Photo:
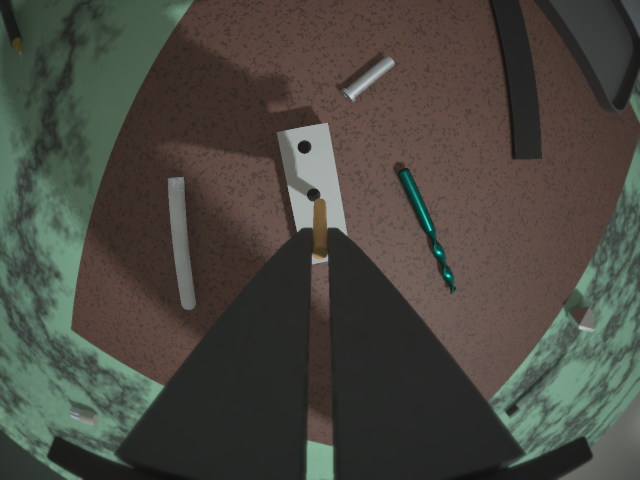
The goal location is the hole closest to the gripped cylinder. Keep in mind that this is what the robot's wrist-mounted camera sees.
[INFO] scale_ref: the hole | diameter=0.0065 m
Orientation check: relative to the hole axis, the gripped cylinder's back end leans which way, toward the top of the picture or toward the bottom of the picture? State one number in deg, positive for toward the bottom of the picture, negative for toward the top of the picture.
+15

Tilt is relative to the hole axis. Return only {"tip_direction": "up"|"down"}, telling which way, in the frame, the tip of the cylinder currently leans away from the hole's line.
{"tip_direction": "up"}

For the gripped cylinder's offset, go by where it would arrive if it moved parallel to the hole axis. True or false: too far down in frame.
True

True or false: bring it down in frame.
False

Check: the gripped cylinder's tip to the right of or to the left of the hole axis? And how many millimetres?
2.4 mm right

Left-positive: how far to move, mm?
2.4 mm

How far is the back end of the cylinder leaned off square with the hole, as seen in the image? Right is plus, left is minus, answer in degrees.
-5°

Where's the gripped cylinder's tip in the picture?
[320, 203]

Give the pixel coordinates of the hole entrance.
[313, 195]

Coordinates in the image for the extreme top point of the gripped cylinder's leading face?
[320, 198]

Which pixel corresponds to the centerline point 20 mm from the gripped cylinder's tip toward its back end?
[320, 224]

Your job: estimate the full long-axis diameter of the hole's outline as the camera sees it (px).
14

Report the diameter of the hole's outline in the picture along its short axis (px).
13

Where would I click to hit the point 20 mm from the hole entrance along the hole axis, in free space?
[316, 201]

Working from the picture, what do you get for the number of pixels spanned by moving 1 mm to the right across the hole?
2.1

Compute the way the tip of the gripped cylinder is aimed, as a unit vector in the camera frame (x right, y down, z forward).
[0.00, -0.53, 0.85]

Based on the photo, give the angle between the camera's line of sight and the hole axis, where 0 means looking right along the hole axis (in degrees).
9

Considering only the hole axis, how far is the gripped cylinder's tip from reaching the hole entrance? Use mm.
Unclear from nearly end-on: about 4 to 19 mm. A side view would settle it.

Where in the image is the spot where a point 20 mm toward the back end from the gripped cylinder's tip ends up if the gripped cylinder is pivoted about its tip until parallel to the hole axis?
[324, 212]

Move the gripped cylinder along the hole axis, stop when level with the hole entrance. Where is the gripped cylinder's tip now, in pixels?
[318, 201]
